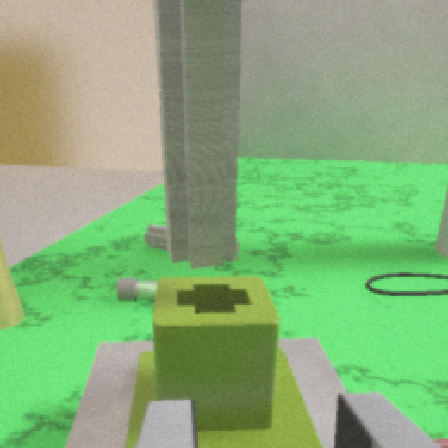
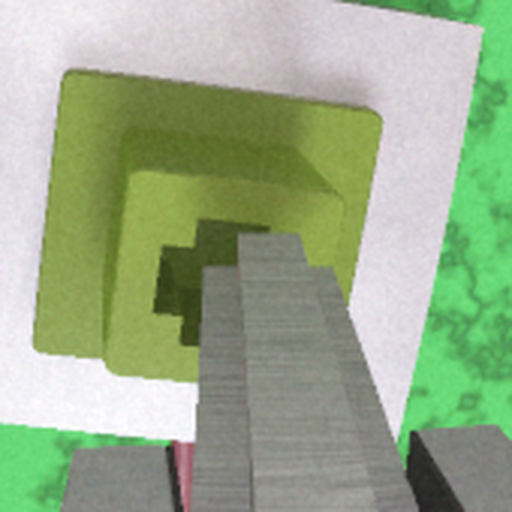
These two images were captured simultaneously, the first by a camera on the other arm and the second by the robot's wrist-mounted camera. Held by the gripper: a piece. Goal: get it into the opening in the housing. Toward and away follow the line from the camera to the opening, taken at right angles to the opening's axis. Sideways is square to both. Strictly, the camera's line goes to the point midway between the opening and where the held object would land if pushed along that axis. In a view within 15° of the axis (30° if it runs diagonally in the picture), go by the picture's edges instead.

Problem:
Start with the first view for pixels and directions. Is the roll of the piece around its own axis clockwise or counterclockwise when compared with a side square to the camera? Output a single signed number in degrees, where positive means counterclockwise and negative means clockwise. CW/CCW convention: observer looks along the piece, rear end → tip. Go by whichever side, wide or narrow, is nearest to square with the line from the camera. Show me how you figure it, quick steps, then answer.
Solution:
Across its tip, its midline runs from (169, 256) to (231, 250)
Square to the camera, that would run from (169, 253) to (232, 252)
So it's rolled about 10° counterclockwise
Answer: 10
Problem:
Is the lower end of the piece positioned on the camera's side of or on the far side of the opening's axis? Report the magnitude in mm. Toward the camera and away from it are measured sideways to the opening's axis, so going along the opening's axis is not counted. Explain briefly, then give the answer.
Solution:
The first view: tip at (200, 253), opening at (213, 297)
The second view: tip at (267, 295), opening at (223, 286)
Let g be the gap along the axis, d the offset away from the first view's camera, and s the offset to the right in the first view
s ≈ -3.9 mm
In the first view it looks 13.6 mm out along the axis: 0.92 g + 0.4 d + 0.01 s = 13.6
In the second view it looks 5.9 mm across the axis (right is positive): 0.86 d - 0.51 s = 5.9
Solving: g = 12.8 mm, d = 4.5 mm
Answer: 4.5 mm to the far side
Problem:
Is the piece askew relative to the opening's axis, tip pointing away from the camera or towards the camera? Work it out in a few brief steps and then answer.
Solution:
If it were straight, the piece would be seen about 72° from end-on
It's seen about 65° from end-on
Its rear end leans 72 - 65 = 7° towards the camera, so its tip points away from the camera
Answer: away
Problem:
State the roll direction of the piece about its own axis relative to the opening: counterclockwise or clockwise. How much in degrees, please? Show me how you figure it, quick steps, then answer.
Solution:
Across its tip, its midline runs from (169, 256) to (231, 250)
Matched to the opening, that would run from (169, 254) to (232, 252)
So it's rolled about 9° counterclockwise
Answer: 9° counterclockwise
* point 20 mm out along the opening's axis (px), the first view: (213, 234)
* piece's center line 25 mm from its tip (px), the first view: (199, 172)
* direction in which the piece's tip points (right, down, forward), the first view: [0.01, 0.85, 0.52]
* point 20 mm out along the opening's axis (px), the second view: (240, 331)
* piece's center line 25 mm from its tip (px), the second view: (276, 353)
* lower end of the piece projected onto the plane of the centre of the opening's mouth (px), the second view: (255, 269)
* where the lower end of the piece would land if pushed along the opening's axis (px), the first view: (201, 291)
